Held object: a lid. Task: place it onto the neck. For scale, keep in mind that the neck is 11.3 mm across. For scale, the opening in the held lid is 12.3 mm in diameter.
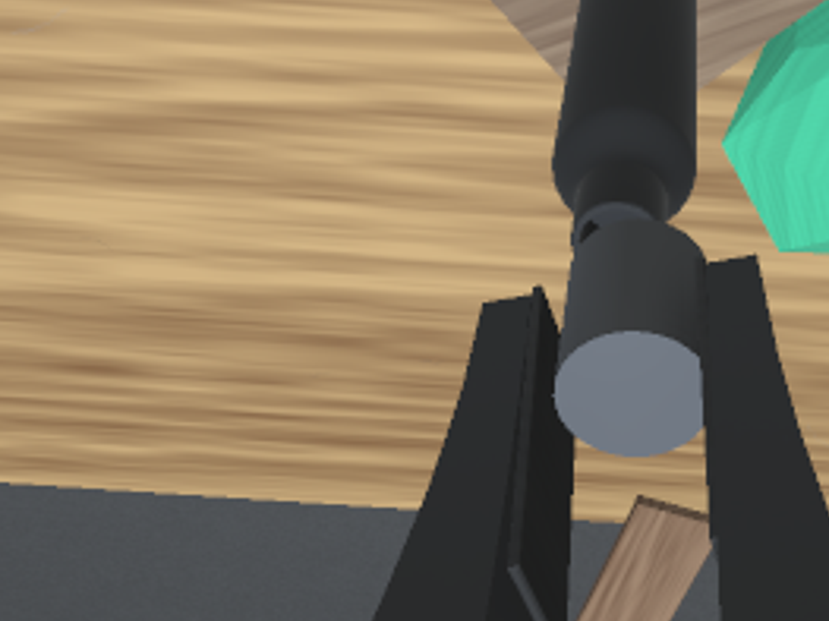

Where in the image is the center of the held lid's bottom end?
[639, 278]
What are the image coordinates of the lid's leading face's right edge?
[709, 282]
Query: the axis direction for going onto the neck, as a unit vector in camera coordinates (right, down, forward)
[0.04, -0.62, 0.78]
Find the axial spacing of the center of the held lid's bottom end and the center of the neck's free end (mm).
11
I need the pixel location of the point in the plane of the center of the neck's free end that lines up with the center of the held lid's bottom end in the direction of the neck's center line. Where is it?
[642, 223]
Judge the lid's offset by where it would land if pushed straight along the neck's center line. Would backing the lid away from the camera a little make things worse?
No
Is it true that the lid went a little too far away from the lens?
No
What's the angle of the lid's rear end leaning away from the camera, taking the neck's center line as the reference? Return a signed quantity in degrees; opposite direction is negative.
-2
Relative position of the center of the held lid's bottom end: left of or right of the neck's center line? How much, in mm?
3 mm right
